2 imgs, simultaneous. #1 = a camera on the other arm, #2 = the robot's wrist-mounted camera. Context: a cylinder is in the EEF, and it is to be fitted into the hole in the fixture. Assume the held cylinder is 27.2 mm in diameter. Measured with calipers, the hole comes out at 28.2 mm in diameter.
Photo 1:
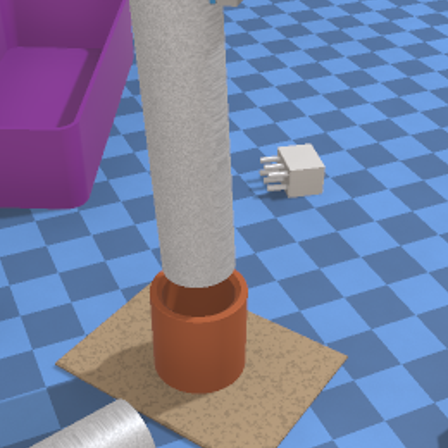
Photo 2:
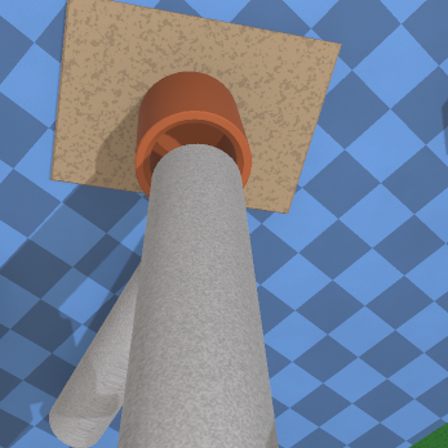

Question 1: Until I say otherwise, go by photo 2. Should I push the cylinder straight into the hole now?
No. Tilt the cylinder's rear end 3° right, pivoting on its tip. Then guide it straight in.
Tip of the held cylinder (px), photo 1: [199, 264]
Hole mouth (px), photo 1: [198, 288]
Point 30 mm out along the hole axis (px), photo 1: [197, 224]
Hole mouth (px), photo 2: [193, 165]
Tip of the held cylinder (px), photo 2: [196, 184]
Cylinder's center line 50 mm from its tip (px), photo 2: [197, 293]
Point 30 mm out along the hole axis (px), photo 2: [199, 215]
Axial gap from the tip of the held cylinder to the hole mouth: 12.0 mm
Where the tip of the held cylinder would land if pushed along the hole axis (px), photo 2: [194, 166]
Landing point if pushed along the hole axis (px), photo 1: [199, 288]

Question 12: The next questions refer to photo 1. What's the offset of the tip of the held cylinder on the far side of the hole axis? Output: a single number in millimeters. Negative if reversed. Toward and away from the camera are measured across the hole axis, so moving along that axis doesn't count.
-0.2

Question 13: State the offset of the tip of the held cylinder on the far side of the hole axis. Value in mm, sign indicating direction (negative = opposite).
-0.2
